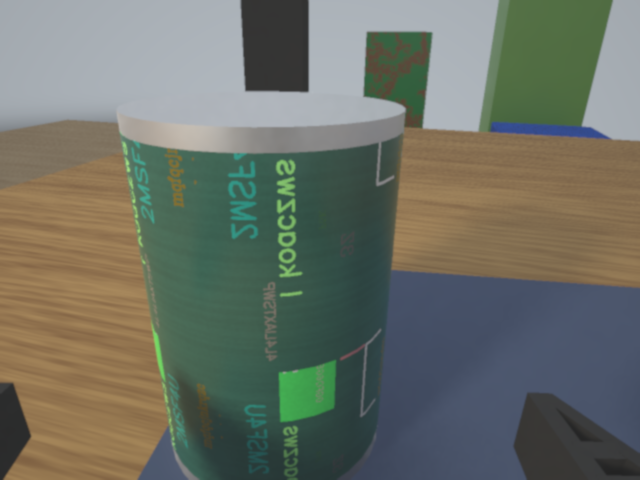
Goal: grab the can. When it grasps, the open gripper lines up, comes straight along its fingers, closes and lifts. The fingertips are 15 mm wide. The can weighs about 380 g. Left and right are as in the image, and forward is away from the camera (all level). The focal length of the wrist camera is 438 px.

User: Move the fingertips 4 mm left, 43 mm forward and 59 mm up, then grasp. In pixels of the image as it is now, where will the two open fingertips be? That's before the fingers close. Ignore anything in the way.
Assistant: (54, 90) and (475, 97)

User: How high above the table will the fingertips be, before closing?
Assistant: 114 mm

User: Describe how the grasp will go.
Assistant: It's held firmly, and lifts cleanly.

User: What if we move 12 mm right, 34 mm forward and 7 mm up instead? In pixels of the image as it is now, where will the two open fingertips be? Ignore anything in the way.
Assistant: (138, 294) and (516, 301)
